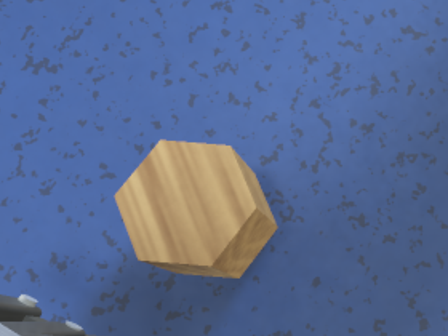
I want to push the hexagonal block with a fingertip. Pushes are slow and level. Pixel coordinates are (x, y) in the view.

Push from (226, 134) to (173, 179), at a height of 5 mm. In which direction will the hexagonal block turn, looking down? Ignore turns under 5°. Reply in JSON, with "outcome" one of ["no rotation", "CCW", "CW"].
{"outcome": "CCW"}
